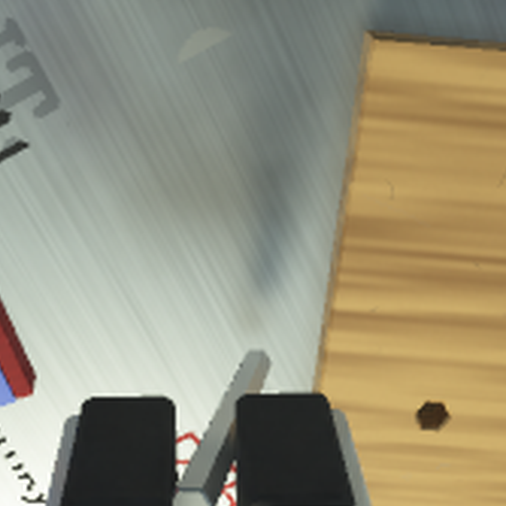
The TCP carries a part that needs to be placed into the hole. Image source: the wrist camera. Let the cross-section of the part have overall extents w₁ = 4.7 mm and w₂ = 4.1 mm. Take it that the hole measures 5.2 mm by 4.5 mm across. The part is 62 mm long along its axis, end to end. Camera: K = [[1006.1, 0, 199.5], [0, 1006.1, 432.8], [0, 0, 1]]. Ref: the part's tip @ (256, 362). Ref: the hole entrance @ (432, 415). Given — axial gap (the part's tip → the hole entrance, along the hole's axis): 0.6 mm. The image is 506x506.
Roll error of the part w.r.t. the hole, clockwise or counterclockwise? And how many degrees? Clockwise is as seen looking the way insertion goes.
counterclockwise, 6°

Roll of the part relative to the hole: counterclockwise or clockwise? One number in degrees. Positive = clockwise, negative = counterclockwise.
-6

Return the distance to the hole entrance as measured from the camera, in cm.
15.9 cm

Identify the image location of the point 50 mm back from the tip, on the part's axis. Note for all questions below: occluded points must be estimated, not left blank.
(208, 467)

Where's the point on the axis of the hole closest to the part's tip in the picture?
(433, 417)

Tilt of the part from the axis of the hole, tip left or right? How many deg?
right, 4°

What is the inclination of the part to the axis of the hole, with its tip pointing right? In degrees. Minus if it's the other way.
+4

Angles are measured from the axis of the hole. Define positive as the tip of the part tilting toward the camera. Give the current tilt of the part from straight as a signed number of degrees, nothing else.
-13

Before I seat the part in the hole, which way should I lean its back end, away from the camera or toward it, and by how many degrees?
Away from the camera, by 13 degrees.

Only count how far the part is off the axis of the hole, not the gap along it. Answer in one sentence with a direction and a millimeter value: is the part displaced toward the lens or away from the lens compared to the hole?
It is displaced 17 mm toward the lens.

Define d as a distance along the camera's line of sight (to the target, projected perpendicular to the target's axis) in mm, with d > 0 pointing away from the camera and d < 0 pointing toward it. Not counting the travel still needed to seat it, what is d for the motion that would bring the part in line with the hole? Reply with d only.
17

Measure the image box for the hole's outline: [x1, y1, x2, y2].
[416, 401, 448, 428]

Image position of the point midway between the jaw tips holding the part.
(205, 443)

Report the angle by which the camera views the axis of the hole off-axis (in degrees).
29°
